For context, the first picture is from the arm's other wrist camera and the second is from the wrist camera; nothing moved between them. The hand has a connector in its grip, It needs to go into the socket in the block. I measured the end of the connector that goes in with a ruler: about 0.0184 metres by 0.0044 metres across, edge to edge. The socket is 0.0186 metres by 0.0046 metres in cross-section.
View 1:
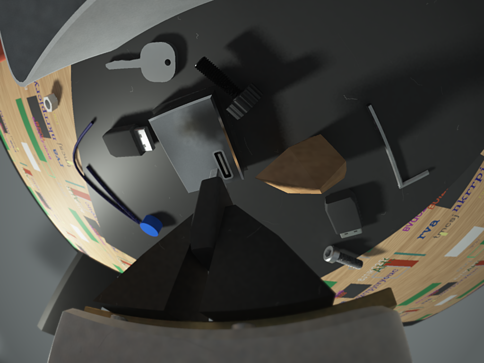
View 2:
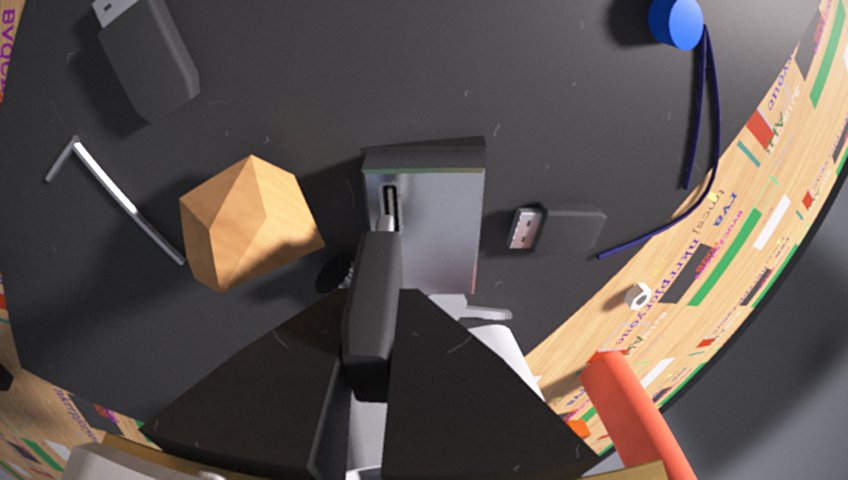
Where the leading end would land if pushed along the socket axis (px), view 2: [390, 209]
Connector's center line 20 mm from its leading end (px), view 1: [217, 210]
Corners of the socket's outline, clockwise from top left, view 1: [213, 153], [221, 150], [231, 176], [224, 178]
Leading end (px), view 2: [386, 241]
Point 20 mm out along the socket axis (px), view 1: [220, 186]
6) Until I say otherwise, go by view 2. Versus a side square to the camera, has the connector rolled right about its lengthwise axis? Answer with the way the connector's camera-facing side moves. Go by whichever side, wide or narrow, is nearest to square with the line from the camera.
No
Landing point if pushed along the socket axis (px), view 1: [223, 165]
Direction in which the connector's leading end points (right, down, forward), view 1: [0.00, -0.60, 0.80]
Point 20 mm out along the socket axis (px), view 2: [386, 247]
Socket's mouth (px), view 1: [223, 165]
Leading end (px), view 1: [220, 182]
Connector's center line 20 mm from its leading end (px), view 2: [380, 289]
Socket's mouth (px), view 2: [391, 209]
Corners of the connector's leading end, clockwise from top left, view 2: [377, 214], [392, 214], [395, 265], [381, 264]
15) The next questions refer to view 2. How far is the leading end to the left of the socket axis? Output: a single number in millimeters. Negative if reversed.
0.1
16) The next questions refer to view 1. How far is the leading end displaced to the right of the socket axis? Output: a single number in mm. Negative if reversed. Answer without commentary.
0.1
